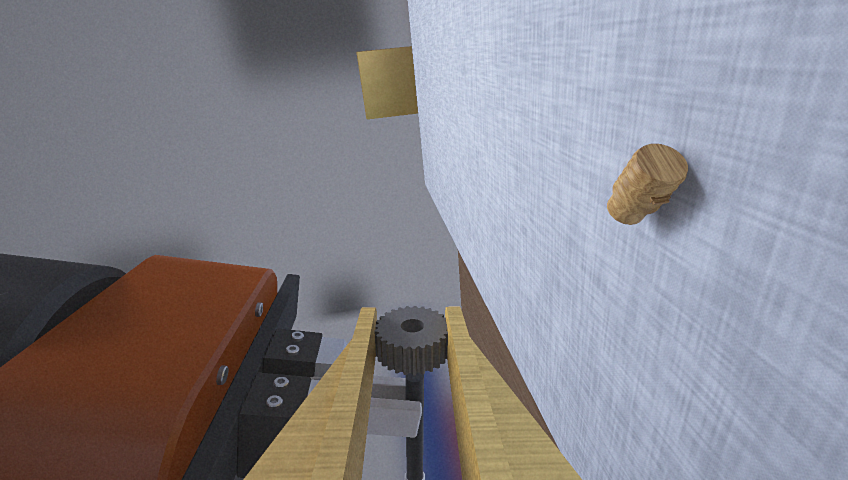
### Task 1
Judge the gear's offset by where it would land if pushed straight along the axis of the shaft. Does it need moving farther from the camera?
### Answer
Yes.

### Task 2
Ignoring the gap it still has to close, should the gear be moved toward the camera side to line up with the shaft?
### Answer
No

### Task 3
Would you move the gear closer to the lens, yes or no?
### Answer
No

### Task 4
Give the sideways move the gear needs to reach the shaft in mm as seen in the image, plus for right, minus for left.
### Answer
+1 mm
